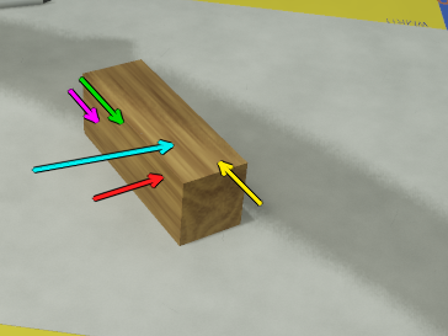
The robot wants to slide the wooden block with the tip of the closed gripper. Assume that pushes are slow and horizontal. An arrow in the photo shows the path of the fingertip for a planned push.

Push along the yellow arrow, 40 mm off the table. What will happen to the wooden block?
It slides along with almost no turn.
